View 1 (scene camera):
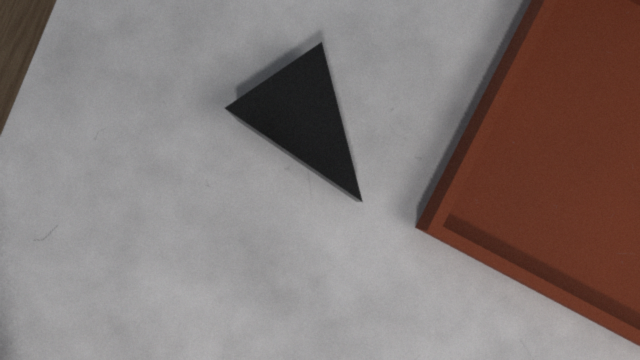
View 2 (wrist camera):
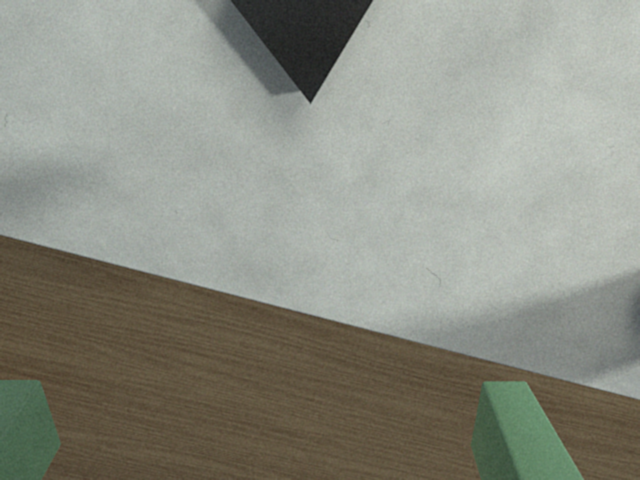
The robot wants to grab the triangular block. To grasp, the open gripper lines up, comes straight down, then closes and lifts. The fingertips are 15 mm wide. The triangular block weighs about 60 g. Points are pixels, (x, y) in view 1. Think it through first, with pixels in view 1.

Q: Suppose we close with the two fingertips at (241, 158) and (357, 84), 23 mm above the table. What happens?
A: Way in: clear.
The fingers overlap it by 7 mm from their tips.
Width at the pads: 43 mm
Once gripped, the pads press on it about 20° from head-on.
Weight: about 60 g
Center of mass: (304, 123), 0 mm horizontally from the middle of where it's gripped
The pads can hold that.
Answer: It's held firmly, and lifts cleanly.
